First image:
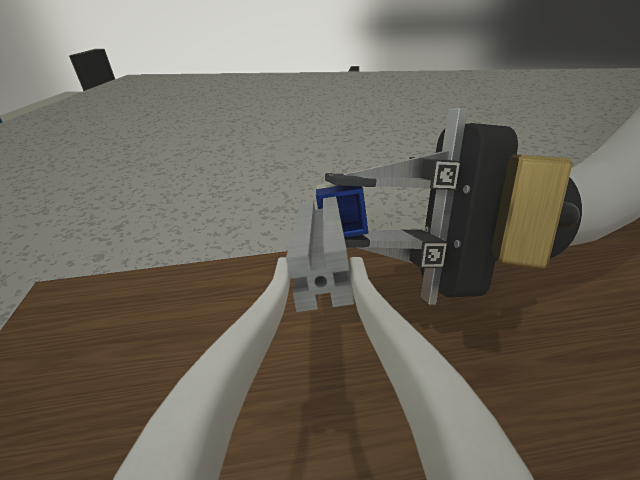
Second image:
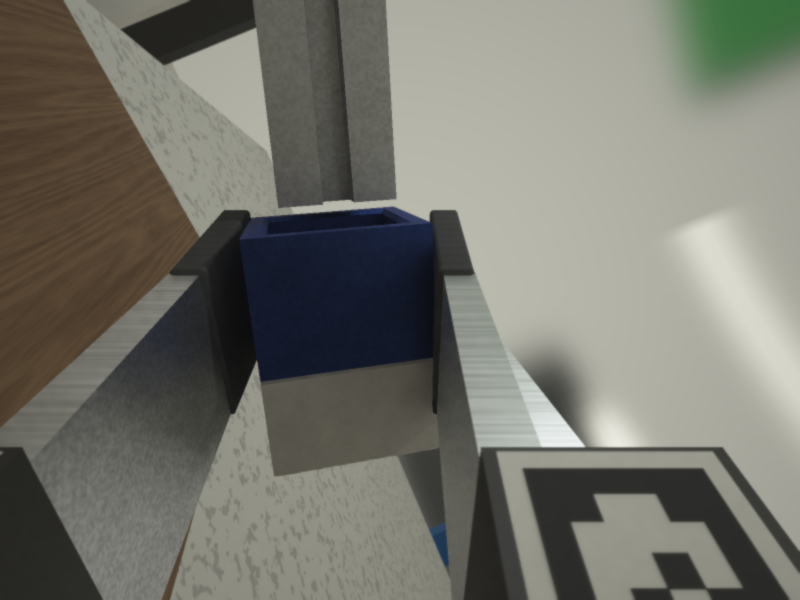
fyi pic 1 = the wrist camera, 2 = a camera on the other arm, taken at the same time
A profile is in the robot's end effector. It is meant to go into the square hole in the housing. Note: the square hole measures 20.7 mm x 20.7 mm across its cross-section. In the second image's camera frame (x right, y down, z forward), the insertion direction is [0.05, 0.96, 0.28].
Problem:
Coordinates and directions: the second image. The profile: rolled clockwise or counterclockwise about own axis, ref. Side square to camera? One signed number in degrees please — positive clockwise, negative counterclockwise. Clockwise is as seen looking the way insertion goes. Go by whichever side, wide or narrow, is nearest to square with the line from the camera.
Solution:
-5
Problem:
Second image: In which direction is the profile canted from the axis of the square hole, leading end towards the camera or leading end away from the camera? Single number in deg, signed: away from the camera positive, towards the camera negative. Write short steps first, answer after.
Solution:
If it were straight, the profile would be seen about 85° from end-on
It's seen about 85° from end-on
Its tail end leans 85 - 85 = 0°
=> 0
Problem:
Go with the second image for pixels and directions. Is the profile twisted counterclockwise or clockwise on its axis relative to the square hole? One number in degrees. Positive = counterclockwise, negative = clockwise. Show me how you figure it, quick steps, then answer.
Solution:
Across its leading end, its midline runs from (278, 203) to (385, 195)
Matched to the square hole, that would run from (278, 203) to (385, 195)
So it's rolled about 0°
=> 0
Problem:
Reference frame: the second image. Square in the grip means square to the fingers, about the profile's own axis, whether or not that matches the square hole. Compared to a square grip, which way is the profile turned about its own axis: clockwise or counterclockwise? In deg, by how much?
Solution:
9° counterclockwise
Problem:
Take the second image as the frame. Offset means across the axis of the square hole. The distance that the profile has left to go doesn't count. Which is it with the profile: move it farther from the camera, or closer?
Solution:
Move it closer to the camera, 12.4 mm.
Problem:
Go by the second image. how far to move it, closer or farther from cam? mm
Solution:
closer, 12.4 mm
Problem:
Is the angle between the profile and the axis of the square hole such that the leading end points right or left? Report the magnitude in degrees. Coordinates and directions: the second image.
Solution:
0°
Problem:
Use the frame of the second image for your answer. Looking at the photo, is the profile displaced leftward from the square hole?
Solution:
No
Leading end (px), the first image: (321, 216)
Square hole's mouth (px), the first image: (342, 215)
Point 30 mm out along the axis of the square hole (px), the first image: (346, 229)
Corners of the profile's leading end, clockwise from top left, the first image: (300, 202), (335, 196), (340, 230), (306, 235)
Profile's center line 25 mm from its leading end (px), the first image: (320, 228)
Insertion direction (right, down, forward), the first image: [0.00, -0.31, 0.95]
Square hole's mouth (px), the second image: (330, 219)
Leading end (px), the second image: (333, 199)
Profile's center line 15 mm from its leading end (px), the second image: (325, 114)
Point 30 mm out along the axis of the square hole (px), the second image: (311, 16)
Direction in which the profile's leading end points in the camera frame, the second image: [0.05, 0.96, 0.28]
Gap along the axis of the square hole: 2.3 mm
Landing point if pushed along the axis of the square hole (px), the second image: (334, 211)
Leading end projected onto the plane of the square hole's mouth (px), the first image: (321, 215)
